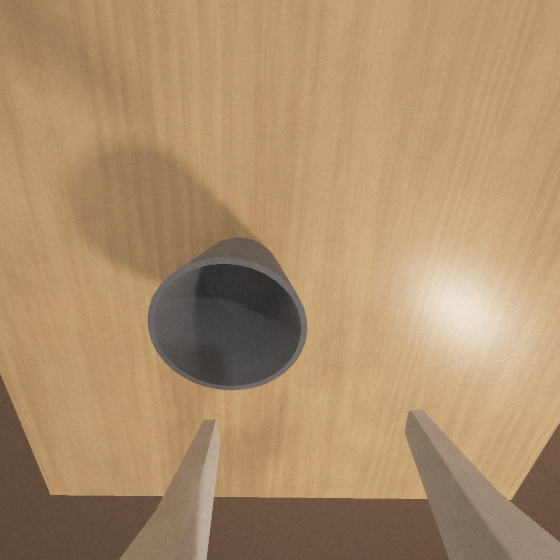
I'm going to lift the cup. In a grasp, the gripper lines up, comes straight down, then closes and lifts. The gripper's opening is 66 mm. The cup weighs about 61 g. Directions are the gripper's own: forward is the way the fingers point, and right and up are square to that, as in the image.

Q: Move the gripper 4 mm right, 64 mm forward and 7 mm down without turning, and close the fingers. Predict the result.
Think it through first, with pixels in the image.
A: Open fingertips: [244, 336] and [365, 331]
Their height above the table: 75 mm
Way in: clear.
Between the pads: nothing. They close 3 mm short of it.
Answer: The fingers miss it, and close on air.
